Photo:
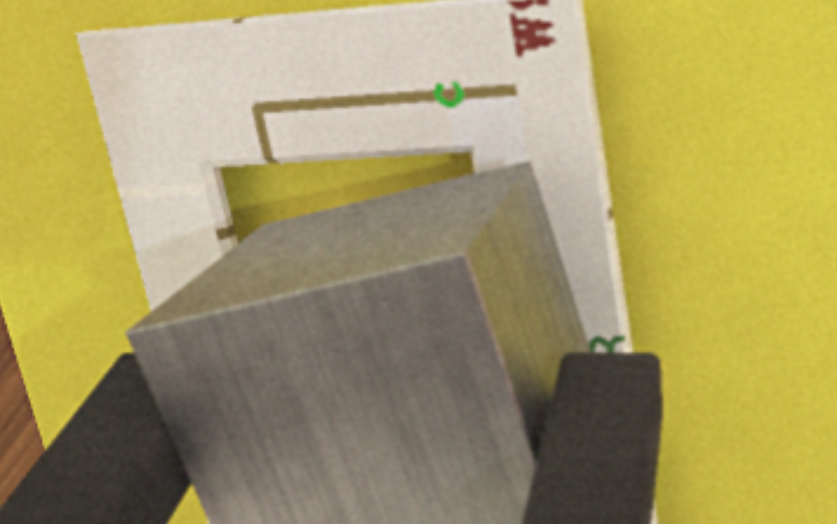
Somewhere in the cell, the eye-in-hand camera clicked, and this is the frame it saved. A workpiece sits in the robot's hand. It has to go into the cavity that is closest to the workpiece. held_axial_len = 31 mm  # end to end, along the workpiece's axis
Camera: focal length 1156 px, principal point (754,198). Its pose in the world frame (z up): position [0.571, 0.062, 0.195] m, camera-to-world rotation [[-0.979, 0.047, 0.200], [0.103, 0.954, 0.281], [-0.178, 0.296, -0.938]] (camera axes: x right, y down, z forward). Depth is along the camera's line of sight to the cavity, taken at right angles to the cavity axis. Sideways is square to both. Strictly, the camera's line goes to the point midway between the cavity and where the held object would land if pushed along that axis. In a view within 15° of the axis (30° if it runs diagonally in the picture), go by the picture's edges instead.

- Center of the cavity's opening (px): (362,295)
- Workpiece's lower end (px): (440,318)
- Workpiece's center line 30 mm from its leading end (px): (358,443)
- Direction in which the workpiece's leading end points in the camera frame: [0.00, -0.29, 0.96]
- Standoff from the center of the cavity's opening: 8.1 mm
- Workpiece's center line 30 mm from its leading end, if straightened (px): (304,442)
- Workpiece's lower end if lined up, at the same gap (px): (329,320)
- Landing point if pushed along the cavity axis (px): (468,293)
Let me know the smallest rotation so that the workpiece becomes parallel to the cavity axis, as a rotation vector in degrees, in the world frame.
[1, 10, 0]
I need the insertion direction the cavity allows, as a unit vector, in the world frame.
[0.00, 0.00, -1.00]
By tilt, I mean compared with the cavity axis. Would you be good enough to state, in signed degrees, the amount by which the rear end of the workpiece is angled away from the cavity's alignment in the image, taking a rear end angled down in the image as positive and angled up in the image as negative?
+6.3°
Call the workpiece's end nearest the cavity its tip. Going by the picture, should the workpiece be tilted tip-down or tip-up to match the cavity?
tip-down
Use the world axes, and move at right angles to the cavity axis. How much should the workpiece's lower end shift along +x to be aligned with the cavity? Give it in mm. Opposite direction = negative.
14.6
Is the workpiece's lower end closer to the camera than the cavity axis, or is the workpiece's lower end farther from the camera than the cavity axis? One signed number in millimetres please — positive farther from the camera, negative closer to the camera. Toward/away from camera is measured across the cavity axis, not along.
-12.0
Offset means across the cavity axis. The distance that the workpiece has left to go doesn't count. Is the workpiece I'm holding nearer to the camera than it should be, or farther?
It's nearer than it should be.
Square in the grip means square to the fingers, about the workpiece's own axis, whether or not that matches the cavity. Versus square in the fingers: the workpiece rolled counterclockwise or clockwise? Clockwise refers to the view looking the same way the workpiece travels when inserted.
Counterclockwise
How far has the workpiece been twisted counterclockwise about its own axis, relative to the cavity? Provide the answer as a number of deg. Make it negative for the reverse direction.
7.8
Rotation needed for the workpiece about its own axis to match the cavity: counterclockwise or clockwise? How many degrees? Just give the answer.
Clockwise, 7.8 deg
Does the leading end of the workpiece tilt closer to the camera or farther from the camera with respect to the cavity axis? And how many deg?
Farther, 8.1 deg
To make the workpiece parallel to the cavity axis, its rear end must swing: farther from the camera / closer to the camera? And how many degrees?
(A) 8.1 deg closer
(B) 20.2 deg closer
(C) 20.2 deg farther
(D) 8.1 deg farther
D
